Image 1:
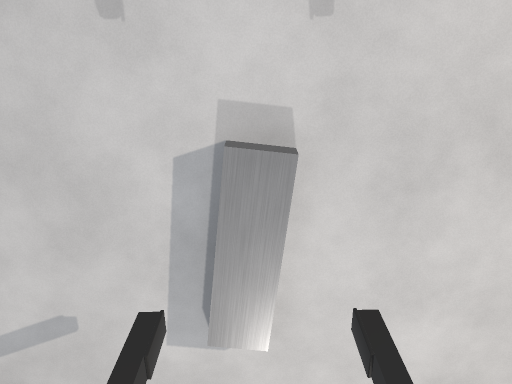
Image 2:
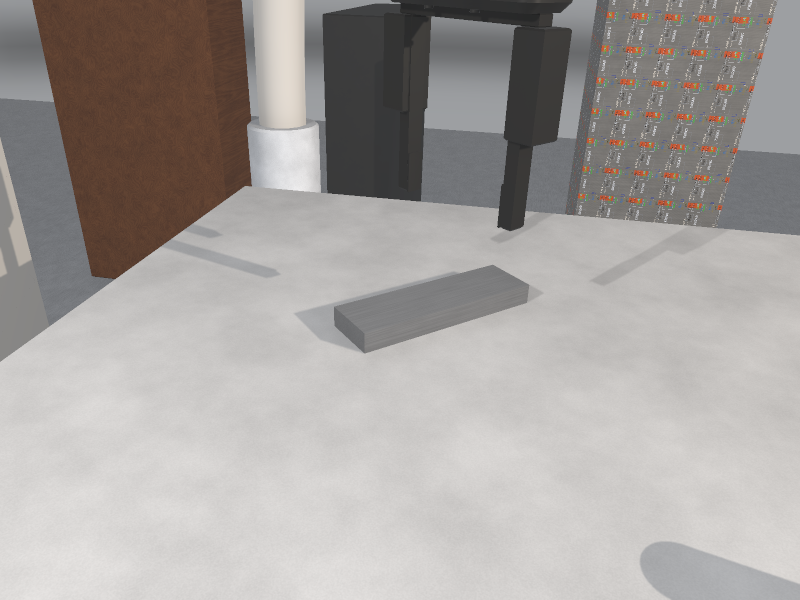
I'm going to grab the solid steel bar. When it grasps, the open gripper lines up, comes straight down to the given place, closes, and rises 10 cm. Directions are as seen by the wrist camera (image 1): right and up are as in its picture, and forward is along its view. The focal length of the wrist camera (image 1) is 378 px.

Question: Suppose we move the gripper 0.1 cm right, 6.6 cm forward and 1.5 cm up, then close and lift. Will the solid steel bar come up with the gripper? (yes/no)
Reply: yes

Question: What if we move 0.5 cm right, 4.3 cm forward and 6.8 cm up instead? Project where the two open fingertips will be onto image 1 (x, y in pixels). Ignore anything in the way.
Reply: [194, 162] and [340, 161]
